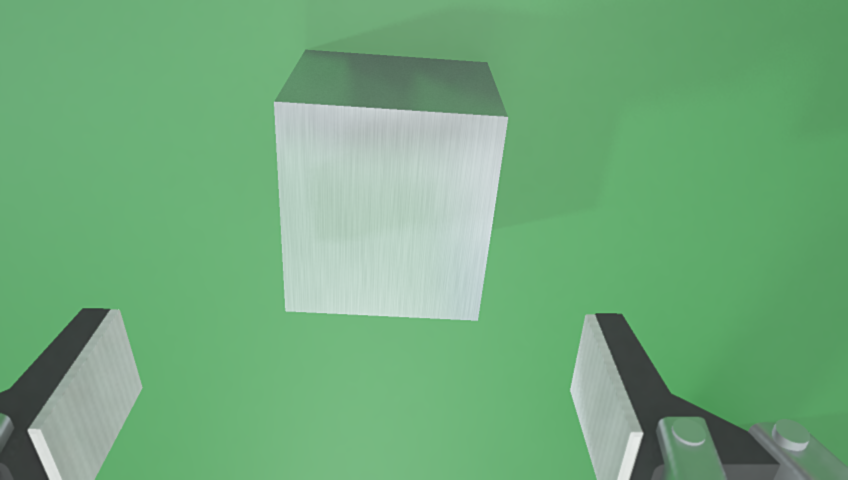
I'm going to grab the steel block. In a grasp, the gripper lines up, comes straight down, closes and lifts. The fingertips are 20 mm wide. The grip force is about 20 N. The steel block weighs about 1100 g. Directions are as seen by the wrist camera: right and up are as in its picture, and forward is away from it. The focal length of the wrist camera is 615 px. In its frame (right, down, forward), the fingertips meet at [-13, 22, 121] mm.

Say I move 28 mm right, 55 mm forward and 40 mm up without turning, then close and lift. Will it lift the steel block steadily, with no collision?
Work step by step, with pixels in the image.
Open fingertips: [322, 172] and [625, 177]
Their height above the table: 19 mm
Way in: a finger hits the steel block at [309, 252].
Answer: No.

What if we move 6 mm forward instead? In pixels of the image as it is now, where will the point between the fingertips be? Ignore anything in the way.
[360, 345]
